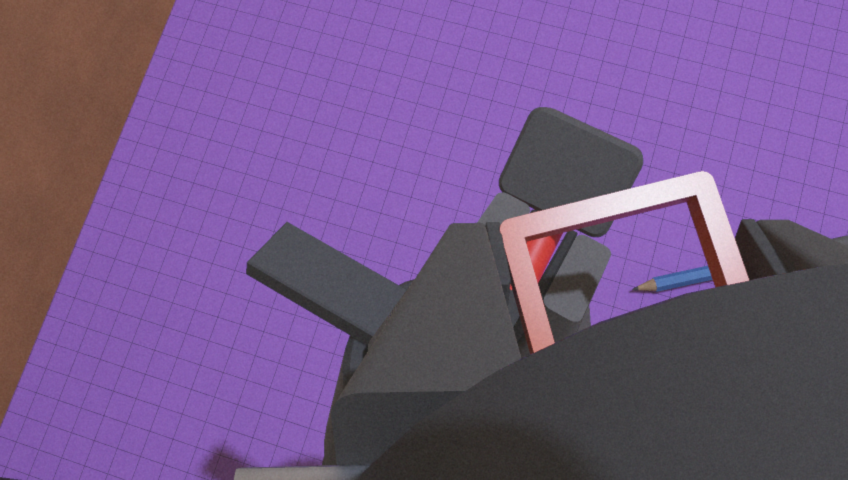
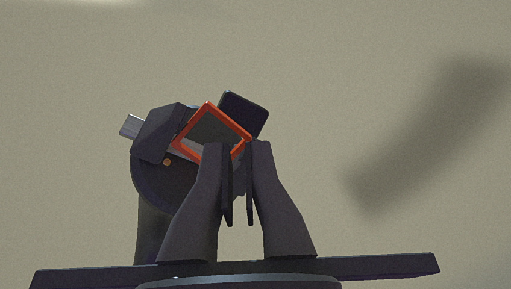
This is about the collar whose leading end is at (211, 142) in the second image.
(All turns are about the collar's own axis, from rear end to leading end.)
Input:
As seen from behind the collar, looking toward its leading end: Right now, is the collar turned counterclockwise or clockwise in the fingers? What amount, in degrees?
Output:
Counterclockwise, 13°
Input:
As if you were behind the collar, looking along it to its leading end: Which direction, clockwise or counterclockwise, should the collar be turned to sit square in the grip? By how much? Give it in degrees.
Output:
Clockwise, 13°
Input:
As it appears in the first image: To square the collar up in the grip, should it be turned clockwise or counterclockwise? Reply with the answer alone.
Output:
Clockwise
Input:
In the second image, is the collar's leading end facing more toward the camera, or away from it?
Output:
Toward
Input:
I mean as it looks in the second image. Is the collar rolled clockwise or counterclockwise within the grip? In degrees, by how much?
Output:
Clockwise, 13°
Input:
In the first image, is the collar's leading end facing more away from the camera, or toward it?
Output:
Away
